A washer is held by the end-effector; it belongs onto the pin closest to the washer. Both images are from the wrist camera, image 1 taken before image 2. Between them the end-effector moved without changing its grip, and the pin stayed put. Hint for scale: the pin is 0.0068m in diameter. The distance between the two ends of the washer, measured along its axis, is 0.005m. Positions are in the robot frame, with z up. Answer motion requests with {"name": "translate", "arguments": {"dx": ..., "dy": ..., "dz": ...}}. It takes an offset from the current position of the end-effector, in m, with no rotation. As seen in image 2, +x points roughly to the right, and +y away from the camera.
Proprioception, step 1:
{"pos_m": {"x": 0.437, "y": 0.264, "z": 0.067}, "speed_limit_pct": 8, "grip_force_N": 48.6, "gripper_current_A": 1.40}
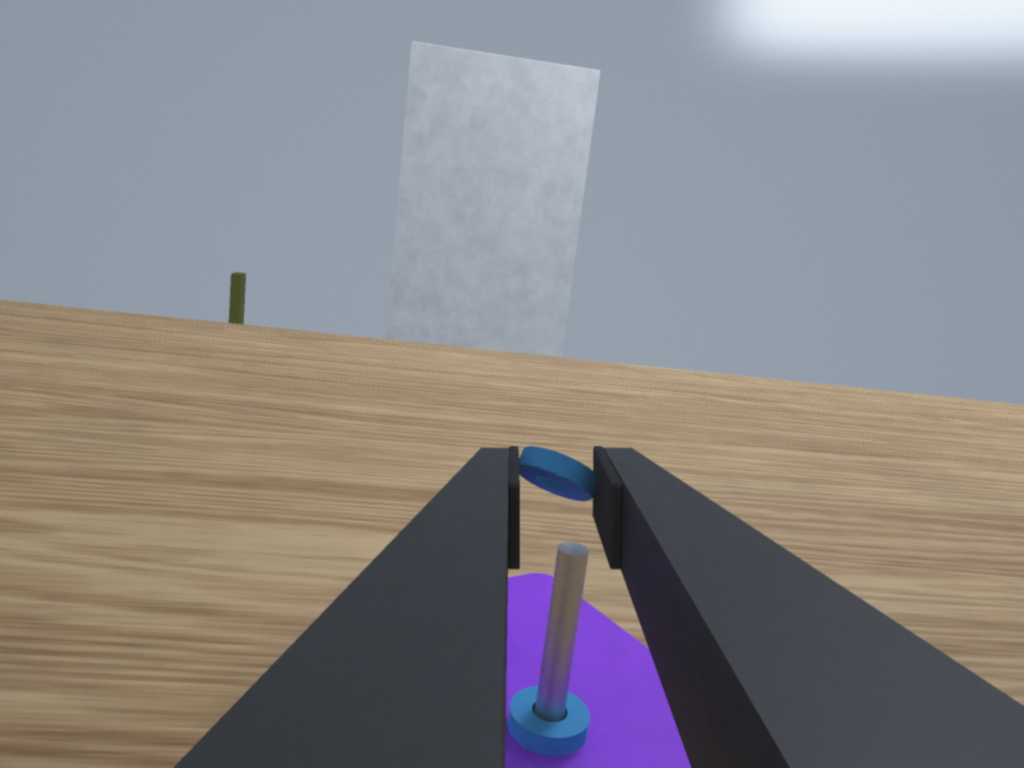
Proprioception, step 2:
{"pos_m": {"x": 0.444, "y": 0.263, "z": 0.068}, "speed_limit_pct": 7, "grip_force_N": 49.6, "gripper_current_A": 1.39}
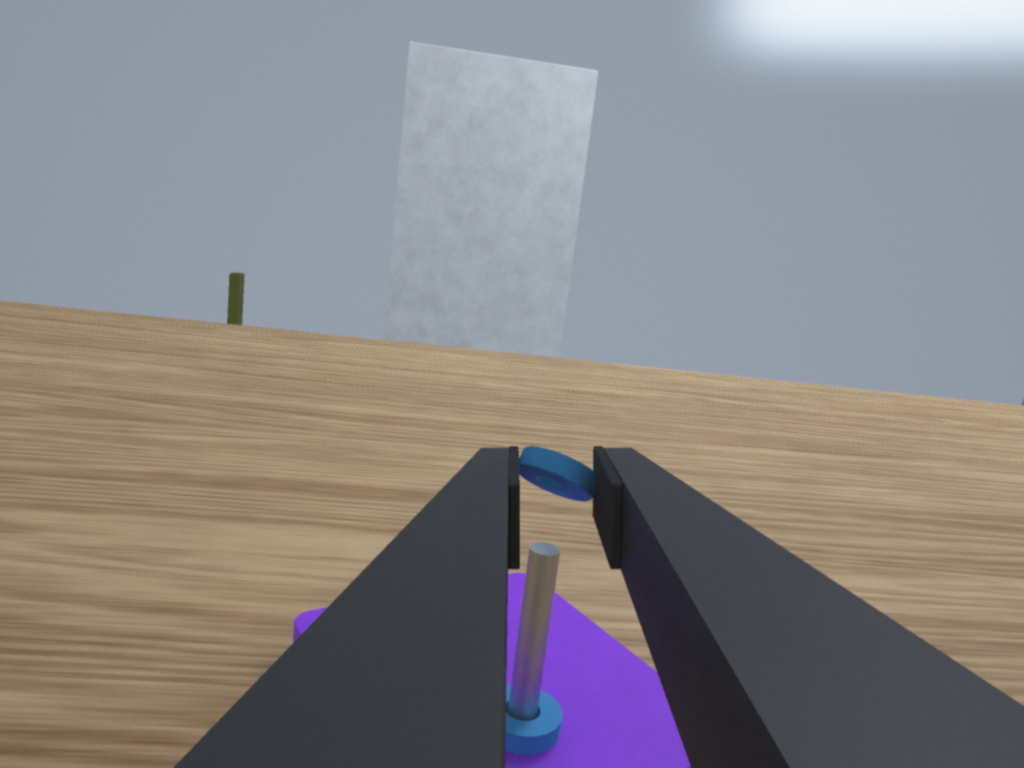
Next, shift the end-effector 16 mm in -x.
{"name": "translate", "arguments": {"dx": -0.016, "dy": 0.000, "dz": 0.000}}
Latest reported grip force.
49.6 N
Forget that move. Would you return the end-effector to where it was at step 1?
{"name": "translate", "arguments": {"dx": -0.007, "dy": 0.001, "dz": -0.001}}
